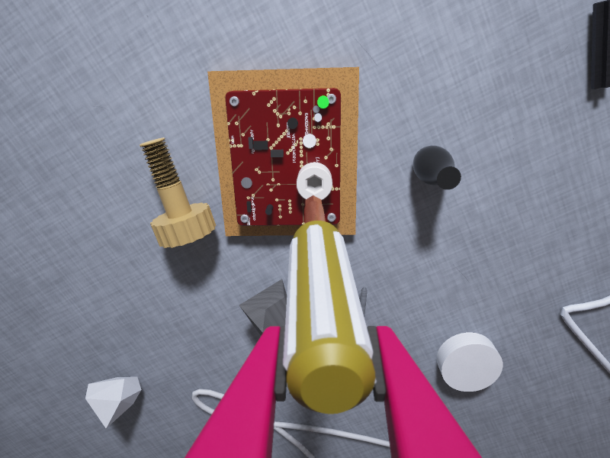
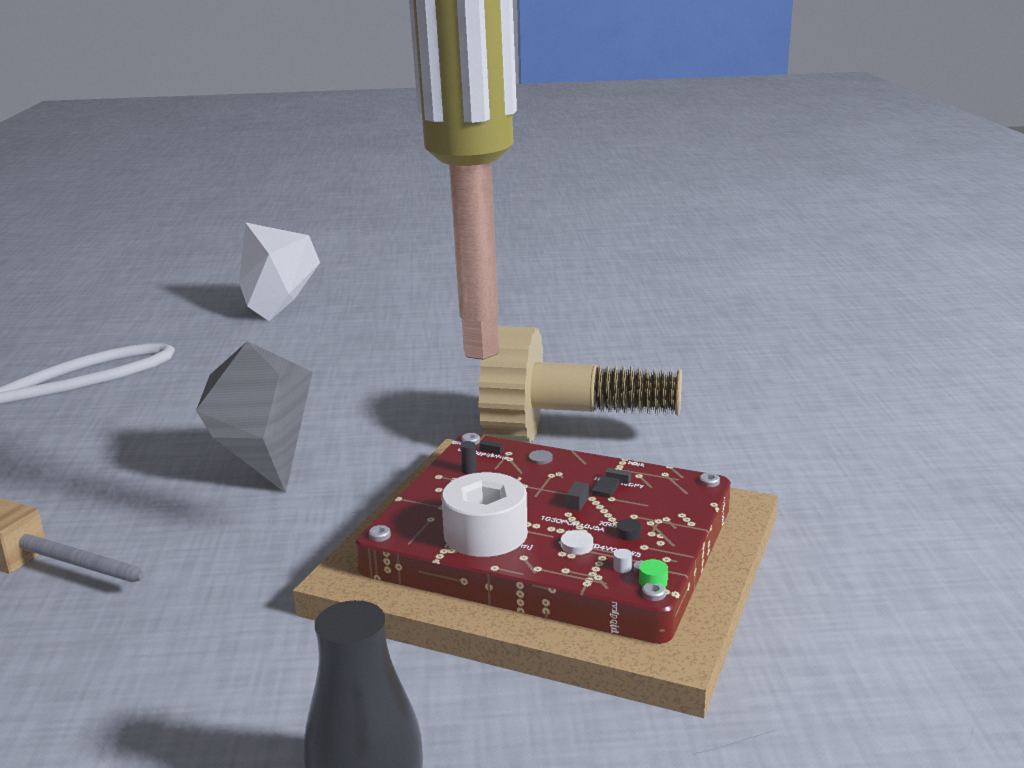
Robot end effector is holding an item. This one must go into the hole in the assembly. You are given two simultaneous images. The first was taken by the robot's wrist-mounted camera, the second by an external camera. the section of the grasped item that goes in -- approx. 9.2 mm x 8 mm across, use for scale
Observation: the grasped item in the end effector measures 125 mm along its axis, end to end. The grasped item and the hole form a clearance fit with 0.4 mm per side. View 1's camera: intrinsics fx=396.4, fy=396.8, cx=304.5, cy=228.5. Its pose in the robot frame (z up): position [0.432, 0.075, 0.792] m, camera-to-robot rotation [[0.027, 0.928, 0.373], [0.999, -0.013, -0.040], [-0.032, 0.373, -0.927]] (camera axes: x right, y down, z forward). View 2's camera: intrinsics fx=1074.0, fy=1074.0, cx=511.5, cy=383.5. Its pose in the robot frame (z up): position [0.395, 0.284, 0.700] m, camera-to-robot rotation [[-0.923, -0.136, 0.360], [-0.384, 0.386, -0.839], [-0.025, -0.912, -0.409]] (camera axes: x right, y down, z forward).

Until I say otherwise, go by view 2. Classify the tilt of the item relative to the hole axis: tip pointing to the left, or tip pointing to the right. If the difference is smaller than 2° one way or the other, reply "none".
none

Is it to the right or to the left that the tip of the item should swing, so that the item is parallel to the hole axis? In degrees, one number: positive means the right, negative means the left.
-1.0

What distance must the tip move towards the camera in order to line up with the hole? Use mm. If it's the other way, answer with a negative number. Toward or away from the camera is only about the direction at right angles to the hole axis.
-0.1

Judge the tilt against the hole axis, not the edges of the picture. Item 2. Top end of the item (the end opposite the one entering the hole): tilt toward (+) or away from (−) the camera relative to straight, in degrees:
2.3°

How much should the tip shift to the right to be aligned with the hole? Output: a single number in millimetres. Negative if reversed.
-0.7
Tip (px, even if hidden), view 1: [313, 203]
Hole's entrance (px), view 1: [314, 184]
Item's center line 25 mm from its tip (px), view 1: [315, 221]
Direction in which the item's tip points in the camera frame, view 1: [-0.01, -0.37, 0.93]
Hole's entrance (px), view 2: [483, 492]
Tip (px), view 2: [481, 352]
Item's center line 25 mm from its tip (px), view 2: [475, 252]
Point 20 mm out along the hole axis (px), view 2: [480, 420]
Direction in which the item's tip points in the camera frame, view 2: [0.04, 0.89, 0.45]
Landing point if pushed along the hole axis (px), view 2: [486, 492]
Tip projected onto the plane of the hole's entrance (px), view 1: [314, 183]
